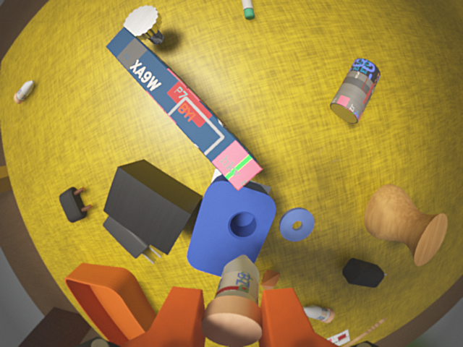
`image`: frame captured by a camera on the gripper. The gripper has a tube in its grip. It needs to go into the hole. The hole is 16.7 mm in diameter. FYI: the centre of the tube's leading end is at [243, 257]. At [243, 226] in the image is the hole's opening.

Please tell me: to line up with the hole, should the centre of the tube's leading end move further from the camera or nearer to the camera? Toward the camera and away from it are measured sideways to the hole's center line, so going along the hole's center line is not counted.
Nearer
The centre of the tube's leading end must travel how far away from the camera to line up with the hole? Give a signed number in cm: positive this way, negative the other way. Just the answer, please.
-0.61
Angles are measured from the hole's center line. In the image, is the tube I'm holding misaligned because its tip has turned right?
Yes
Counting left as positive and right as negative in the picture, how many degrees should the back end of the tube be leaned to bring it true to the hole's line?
-7°
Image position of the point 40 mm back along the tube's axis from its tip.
[233, 317]
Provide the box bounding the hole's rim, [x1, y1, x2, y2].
[230, 213, 256, 238]
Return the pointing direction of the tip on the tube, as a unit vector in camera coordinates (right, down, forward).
[0.13, -0.12, 0.98]
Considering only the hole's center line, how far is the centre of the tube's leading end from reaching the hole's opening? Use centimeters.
2.81 cm
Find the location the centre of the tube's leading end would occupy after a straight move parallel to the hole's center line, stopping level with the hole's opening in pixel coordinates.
[241, 235]
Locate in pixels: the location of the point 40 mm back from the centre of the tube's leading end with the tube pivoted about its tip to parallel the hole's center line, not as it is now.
[247, 317]
